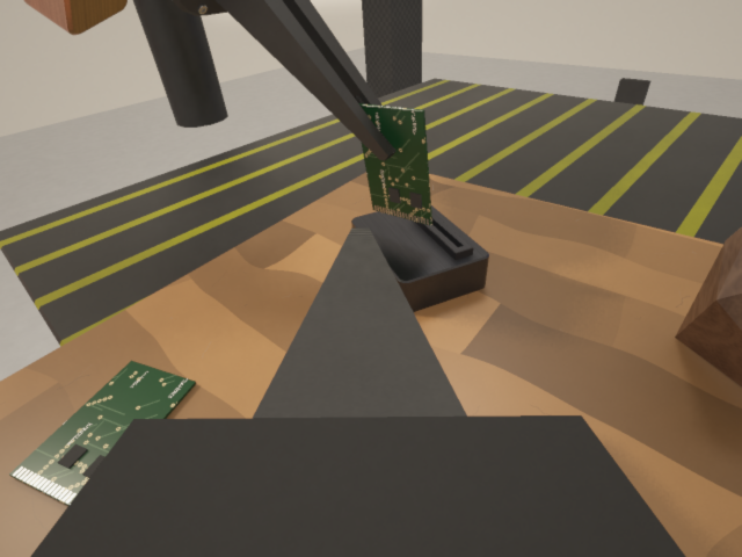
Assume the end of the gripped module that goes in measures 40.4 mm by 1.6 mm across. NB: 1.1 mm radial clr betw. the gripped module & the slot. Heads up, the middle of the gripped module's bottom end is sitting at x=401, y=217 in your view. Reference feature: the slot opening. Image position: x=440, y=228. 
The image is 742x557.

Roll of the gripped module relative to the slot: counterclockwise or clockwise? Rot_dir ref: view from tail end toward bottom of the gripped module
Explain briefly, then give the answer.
Across its bottom, its midline runs from x=373, y=209 to x=431, y=225
Matched to the slot, that would run from x=386, y=202 to x=418, y=233
So it's rolled about 29° counterclockwise
So: counterclockwise
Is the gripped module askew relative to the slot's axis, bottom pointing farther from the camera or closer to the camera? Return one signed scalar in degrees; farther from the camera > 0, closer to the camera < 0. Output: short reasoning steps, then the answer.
If it were straight, the gripped module would be seen about 61° from end-on
It's seen about 59° from end-on
Its tail end leans 61 - 59 = 2° closer to the camera, so its bottom points farther from the camera
So: 2
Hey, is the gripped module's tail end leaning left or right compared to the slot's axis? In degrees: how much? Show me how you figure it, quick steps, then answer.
Bottom at x=401, y=217
50 mm back along its center line: x=390, y=130
If it were straight, that would be at x=399, y=127
The difference has a component of 8.7 px left
At about 2.03 px/mm, that's 8.7 / 2.03 = 4.3 mm
Its tail end leans asin(4.3 / 50) = 5° that way, so its bottom points right
So: left, 5°
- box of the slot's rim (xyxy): [420, 212, 463, 247]
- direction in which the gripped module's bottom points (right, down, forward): [0.15, 0.76, 0.63]
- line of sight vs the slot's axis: 59°
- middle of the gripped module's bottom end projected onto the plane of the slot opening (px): x=401, y=230
